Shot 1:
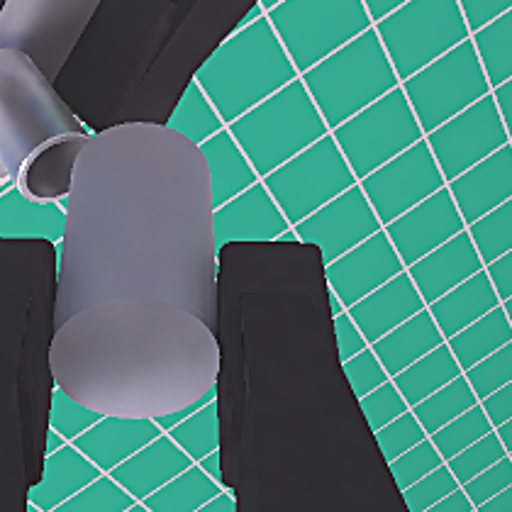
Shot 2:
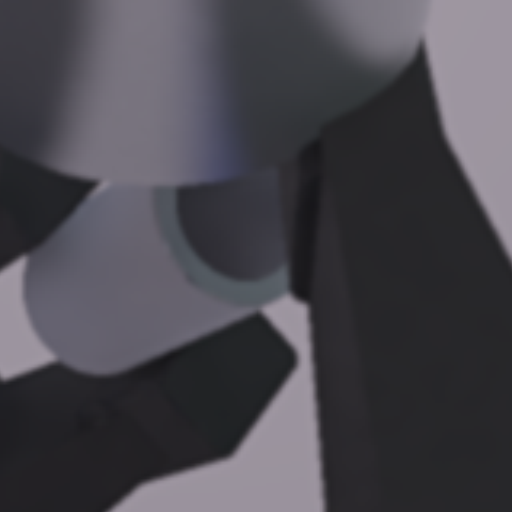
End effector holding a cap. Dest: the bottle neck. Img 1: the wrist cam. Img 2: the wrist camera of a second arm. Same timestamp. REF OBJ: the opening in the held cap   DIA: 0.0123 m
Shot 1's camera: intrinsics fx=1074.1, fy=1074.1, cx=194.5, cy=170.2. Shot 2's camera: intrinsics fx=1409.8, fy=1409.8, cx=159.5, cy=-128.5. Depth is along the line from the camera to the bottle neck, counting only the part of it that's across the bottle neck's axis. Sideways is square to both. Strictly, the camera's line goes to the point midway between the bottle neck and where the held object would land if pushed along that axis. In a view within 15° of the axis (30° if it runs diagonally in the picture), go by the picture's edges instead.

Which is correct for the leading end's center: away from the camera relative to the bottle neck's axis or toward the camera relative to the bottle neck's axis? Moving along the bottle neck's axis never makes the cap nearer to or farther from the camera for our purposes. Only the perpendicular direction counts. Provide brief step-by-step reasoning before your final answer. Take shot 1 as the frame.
Shot 1: leading end at (141, 178), bottle neck at (59, 169)
Shot 2: leading end at (238, 210), bottle neck at (170, 120)
Let g be the gap along the axis, d the offset away from shot 1's camera, and s the offset to the right in shot 1
s ≈ 7.1 mm
In shot 1 it looks 6.4 mm out along the axis: 0.75 g + 0.66 d - 0.02 s = 6.4
In shot 2 it looks 5.6 mm across the axis (right is positive): 0.91 d + 0.41 s = 5.6
Solving: g = 6.1 mm, d = 3.0 mm
=> away
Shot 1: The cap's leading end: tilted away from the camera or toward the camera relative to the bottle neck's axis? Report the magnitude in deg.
away, 22 degrees
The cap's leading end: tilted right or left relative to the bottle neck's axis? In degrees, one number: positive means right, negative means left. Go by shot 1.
23
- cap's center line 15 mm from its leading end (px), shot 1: (138, 262)
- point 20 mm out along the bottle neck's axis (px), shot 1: (141, 283)
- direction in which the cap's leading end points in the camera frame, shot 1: [-0.02, -0.59, 0.81]
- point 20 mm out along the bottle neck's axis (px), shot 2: (175, 241)
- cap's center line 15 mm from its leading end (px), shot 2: (159, 254)
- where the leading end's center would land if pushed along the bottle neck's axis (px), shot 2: (238, 170)
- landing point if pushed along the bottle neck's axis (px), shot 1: (116, 146)
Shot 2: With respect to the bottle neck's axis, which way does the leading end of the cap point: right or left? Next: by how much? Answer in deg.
right, 29 degrees
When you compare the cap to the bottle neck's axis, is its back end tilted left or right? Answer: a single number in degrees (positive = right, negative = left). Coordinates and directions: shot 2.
-29
